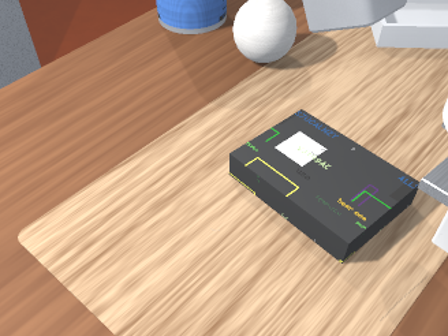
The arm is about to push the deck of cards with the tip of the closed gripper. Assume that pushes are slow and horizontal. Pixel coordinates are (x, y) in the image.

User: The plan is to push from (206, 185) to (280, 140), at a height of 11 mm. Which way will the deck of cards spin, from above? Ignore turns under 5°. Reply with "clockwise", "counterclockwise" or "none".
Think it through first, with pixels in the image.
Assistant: In the image, it goes mostly right.
The center of mass is at (319, 178).
The push's line passes above the center of mass.
Pushing right, above the center of mass, turns it clockwise.
Answer: clockwise
